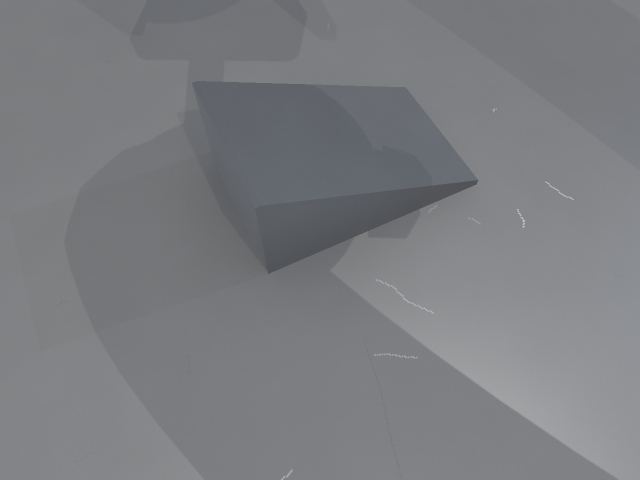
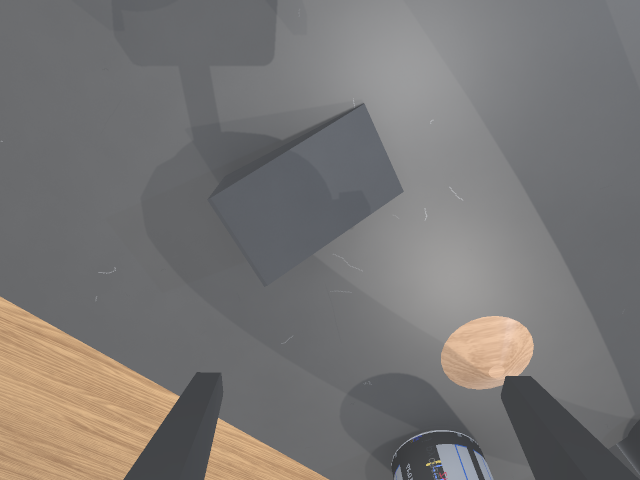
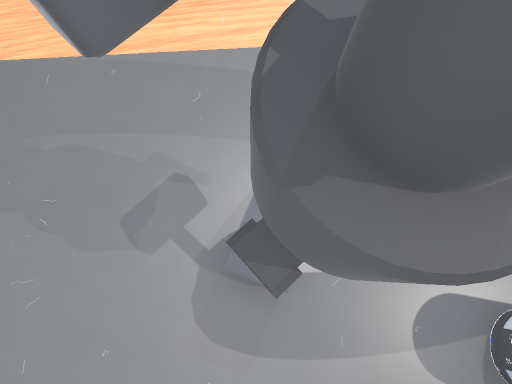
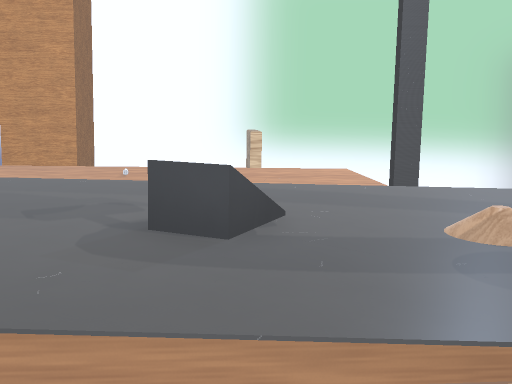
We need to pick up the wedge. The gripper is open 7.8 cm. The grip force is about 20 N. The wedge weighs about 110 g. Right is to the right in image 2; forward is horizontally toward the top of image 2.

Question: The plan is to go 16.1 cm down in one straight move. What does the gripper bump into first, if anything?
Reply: The wedge
